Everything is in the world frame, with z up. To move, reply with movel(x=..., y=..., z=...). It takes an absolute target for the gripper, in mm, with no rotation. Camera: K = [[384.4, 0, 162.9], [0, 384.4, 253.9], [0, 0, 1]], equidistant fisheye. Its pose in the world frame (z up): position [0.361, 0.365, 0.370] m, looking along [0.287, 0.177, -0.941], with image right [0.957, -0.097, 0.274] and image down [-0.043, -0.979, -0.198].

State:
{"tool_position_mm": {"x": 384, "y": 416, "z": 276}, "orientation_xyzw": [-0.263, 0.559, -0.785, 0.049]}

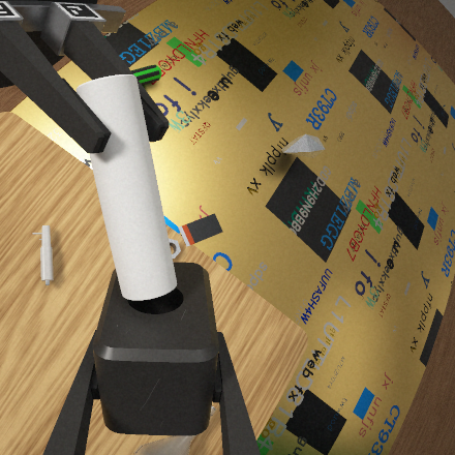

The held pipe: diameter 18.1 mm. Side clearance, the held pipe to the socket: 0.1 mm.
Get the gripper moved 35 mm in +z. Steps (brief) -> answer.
Now at {"x": 384, "y": 416, "z": 276}
Move by {"x": 0, "y": 0, "z": 35}
x: 384 + 0 = 384
y: 416 + 0 = 416
z: 276 + 35 = 311
Answer: movel(x=384, y=416, z=311)
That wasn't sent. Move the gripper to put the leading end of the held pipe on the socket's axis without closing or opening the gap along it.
movel(x=386, y=416, z=277)
